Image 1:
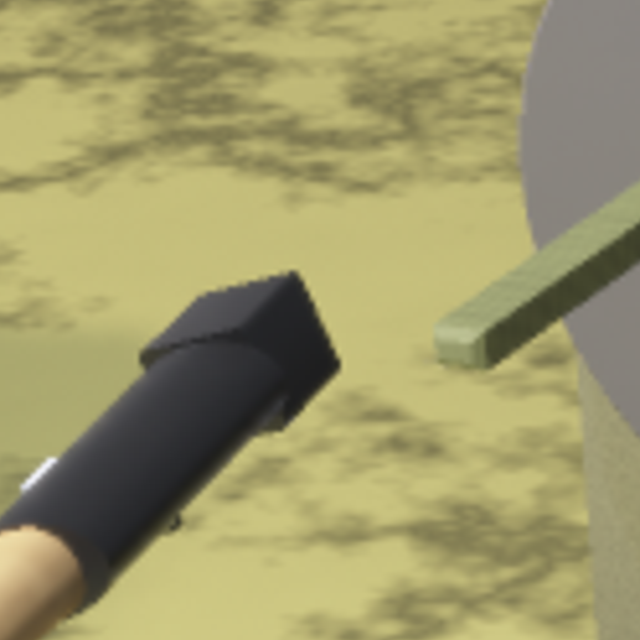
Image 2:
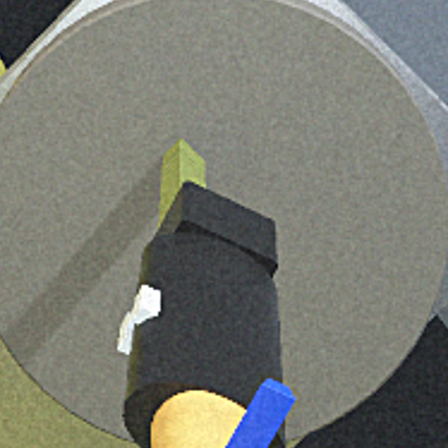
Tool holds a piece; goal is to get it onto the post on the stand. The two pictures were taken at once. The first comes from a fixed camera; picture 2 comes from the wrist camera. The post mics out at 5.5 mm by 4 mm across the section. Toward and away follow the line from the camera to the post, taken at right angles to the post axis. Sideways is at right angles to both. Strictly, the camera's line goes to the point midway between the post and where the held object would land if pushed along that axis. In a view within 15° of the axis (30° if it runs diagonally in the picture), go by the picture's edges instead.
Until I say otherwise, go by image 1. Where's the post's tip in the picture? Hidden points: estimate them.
(455, 351)
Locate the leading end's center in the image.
(270, 331)
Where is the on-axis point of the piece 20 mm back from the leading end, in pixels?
(170, 433)
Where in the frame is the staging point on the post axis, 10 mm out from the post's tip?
(401, 388)
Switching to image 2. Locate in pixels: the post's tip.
(182, 266)
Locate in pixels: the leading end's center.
(211, 236)
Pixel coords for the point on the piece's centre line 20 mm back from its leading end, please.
(209, 312)
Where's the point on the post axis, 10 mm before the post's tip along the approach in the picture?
(181, 289)
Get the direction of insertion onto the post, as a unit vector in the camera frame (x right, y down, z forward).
[0.00, -0.29, 0.96]
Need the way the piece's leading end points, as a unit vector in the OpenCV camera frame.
[0.03, -0.41, 0.91]
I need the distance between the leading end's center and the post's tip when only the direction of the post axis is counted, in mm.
24
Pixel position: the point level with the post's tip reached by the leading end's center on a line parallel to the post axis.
(209, 186)
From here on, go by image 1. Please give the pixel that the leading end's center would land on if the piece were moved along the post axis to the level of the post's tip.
(400, 244)
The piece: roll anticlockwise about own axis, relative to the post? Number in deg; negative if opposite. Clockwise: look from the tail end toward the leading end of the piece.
18
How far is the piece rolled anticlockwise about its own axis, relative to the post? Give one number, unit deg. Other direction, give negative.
18
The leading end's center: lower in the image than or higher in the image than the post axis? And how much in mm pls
11 mm higher
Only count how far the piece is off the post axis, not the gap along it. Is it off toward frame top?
Yes
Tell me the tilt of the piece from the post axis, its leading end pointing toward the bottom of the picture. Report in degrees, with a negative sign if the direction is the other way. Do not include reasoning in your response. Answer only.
-7
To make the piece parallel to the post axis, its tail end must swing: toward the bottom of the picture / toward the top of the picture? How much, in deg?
7 degrees up
